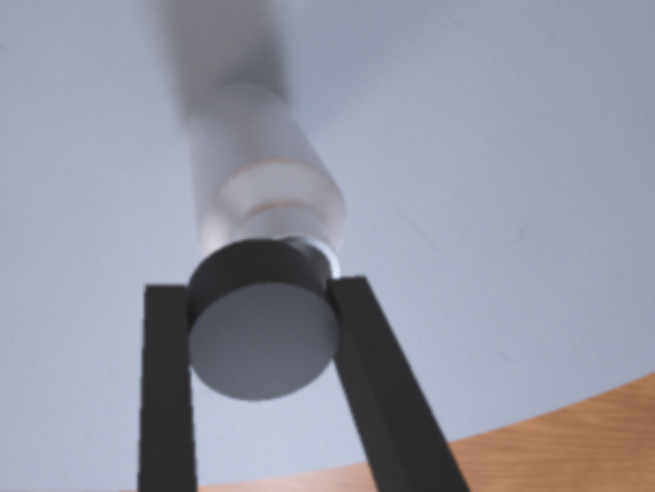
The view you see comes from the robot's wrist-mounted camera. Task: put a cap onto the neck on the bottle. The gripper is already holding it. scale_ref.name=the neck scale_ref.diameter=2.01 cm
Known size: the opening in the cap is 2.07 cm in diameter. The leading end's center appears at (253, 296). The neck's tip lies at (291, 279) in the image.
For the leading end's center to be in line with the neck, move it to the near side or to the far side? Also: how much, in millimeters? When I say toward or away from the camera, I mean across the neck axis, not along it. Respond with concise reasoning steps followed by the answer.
Leading end at (253, 296), neck at (291, 279)
Gap along the axis ≈ 6.1 mm
Pushed straight on, it lands at (249, 279)
Its miss has a component of 11.9 px to the near side
Scale that way ≈ 4.25 px/mm
Offset = 11.9 / 4.25 = 2.8 mm
=> 2.8 mm to the far side
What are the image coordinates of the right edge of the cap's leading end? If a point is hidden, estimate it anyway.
(318, 276)
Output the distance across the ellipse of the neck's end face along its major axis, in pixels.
99
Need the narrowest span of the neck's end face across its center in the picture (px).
80
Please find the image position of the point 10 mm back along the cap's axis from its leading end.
(260, 327)
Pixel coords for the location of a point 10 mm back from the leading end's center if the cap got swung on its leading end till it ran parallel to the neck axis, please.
(260, 327)
